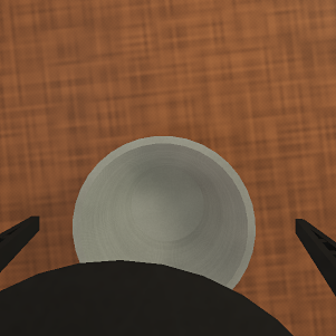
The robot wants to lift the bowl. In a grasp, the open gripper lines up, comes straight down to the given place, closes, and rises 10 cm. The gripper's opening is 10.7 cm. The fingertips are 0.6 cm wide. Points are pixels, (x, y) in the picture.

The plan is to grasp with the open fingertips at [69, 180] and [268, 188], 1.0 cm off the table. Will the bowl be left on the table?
No
